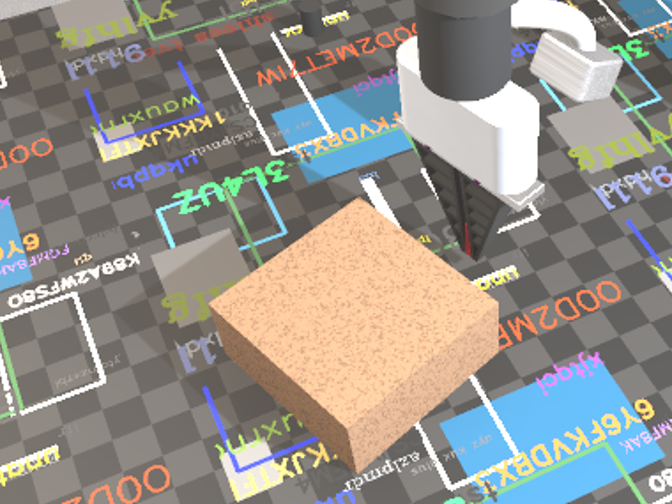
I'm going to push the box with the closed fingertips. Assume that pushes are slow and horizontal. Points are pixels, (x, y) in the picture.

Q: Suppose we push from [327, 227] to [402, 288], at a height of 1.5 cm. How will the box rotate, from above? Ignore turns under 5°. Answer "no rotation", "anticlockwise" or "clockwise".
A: clockwise
